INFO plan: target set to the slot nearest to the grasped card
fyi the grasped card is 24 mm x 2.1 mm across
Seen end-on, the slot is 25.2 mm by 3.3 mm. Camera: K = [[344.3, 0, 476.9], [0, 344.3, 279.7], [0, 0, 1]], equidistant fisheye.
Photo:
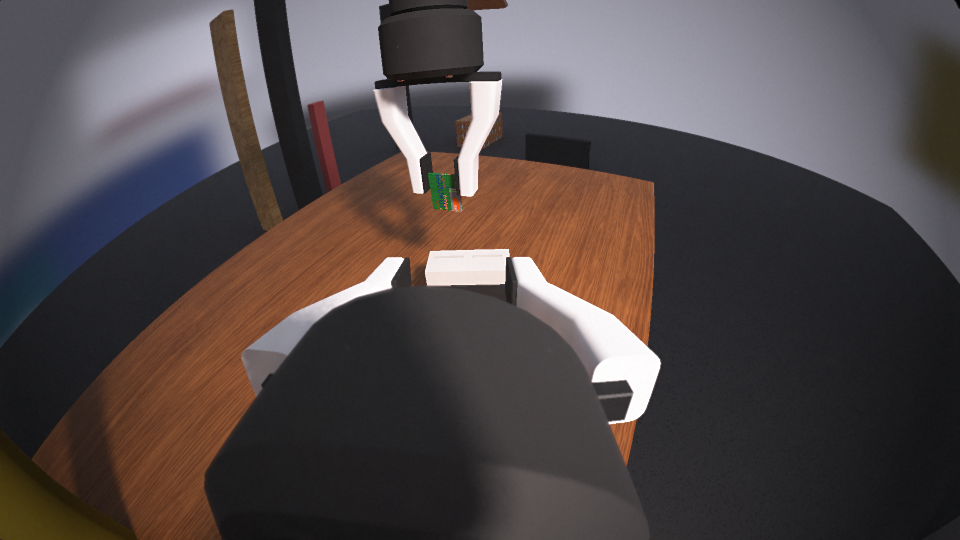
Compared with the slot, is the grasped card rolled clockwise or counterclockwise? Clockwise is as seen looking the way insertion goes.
Clockwise

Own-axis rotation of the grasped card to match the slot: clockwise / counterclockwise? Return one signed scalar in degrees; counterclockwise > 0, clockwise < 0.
15.0
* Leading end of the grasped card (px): (447, 209)
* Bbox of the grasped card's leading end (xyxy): [433, 207, 462, 212]
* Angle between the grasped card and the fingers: 6.2°
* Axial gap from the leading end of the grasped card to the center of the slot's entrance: 43.1 mm
